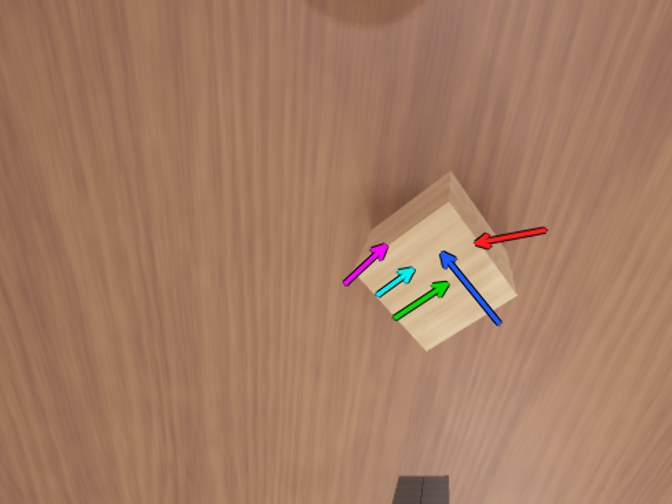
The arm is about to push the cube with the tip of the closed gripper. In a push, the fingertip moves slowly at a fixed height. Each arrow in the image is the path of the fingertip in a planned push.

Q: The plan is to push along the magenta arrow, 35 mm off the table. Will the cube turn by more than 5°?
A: Yes
